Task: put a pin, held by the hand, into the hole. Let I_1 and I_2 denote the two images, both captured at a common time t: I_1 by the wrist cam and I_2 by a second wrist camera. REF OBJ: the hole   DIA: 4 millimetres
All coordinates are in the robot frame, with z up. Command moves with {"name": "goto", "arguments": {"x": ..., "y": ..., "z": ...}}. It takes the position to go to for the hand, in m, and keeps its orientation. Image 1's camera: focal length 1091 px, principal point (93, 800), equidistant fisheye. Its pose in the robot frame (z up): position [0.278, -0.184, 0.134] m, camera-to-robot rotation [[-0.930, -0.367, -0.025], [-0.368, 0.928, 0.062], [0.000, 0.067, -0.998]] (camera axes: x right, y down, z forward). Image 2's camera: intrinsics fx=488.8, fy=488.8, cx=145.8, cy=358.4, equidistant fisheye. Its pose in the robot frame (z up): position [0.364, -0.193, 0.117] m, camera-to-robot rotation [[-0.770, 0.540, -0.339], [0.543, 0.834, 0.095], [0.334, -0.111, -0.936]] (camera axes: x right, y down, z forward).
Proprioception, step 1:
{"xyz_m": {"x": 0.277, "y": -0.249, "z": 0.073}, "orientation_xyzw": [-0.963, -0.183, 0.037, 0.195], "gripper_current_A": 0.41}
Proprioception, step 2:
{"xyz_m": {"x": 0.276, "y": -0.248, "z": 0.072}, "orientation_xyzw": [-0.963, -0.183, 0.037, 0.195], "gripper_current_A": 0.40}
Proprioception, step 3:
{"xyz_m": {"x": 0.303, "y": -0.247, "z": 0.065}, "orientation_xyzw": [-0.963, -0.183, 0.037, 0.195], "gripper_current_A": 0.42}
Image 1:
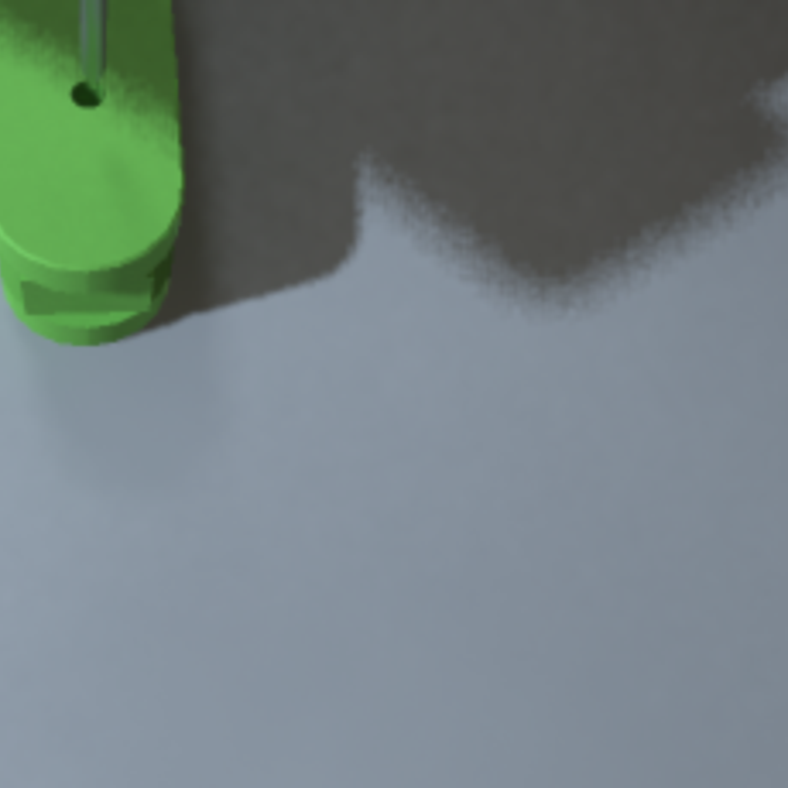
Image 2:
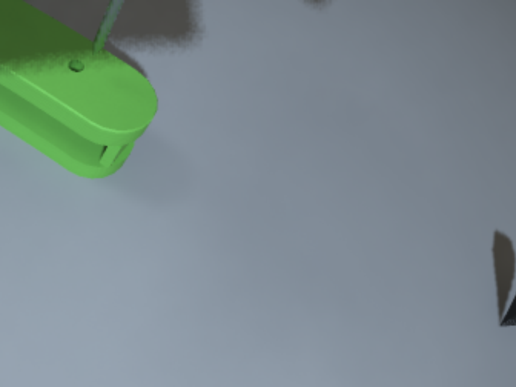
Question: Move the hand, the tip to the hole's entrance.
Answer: {"name": "goto", "arguments": {"x": 0.305, "y": -0.250, "z": 0.059}}

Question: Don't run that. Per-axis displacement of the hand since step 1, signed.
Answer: {"x": 0.026, "y": 0.002, "z": -0.008}

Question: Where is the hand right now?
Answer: {"x": 0.303, "y": -0.247, "z": 0.065}

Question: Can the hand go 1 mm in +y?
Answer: {"name": "goto", "arguments": {"x": 0.303, "y": -0.246, "z": 0.065}}
